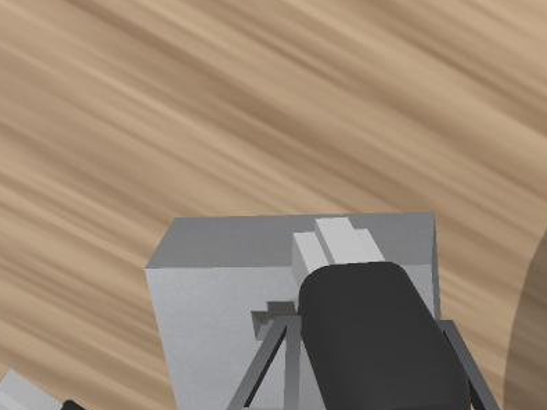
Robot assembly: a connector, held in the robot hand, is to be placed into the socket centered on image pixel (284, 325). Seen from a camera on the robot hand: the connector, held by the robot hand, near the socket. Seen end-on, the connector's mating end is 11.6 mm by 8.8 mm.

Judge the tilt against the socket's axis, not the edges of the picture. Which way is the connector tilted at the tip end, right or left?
Left

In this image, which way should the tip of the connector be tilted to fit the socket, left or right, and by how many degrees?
Right, 19 degrees

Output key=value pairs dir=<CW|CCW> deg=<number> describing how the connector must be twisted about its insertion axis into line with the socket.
dir=CCW deg=9

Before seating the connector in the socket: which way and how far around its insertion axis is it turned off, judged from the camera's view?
clockwise 9°

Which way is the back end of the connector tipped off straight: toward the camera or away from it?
The back end is tipped toward the camera.

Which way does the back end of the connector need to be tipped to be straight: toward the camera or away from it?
The back end needs to be tipped away from the camera.

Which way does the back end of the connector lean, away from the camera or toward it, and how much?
Toward the camera, 8 degrees.

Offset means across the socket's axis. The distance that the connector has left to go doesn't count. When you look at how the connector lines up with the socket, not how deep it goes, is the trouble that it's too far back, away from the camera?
No

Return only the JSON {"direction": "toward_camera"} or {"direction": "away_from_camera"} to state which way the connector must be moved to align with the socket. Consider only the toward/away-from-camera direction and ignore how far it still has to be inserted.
{"direction": "away_from_camera"}

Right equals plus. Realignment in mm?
-4 mm
